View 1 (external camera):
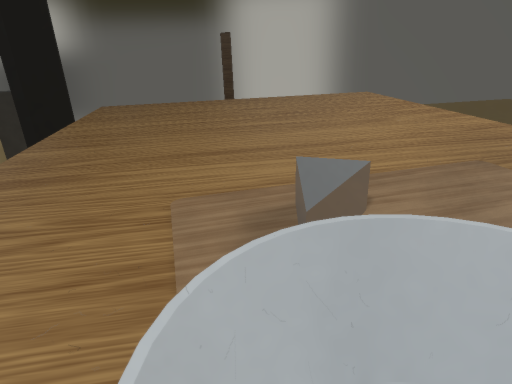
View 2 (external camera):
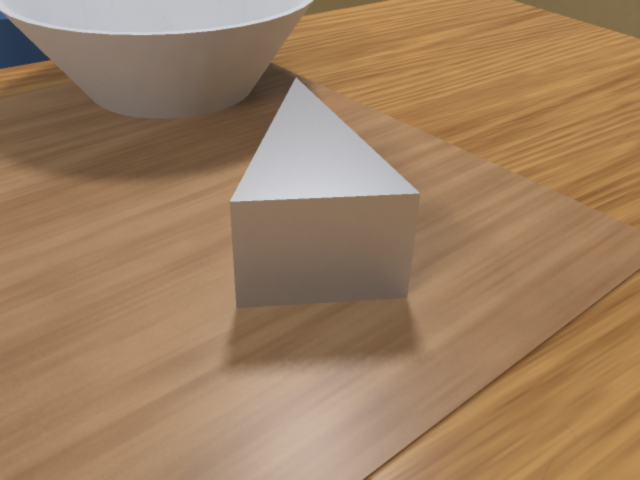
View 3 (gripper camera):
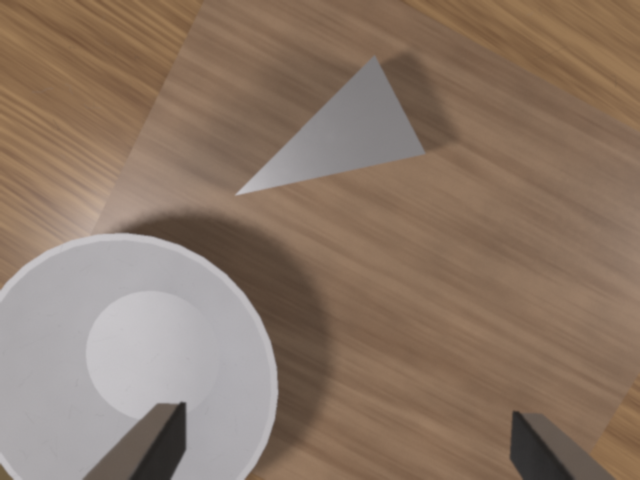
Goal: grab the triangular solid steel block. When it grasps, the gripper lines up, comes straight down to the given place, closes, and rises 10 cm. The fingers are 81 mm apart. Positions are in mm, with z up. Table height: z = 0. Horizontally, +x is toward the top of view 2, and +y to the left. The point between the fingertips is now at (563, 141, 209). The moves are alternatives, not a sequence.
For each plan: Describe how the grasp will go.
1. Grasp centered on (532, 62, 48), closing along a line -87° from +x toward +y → The fingers miss it, and close on air.
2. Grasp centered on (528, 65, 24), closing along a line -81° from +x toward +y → It's held firmly, and lifts cleanly.
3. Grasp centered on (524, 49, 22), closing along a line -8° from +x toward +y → It slips out of the fingers as they lift.
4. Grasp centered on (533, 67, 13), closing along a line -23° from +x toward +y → A finger hits the triangular solid steel block on the way in.
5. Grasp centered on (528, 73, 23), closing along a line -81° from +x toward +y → It's held firmly, and lifts cleanly.
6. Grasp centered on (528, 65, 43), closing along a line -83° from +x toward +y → The fingers miss it, and close on air.
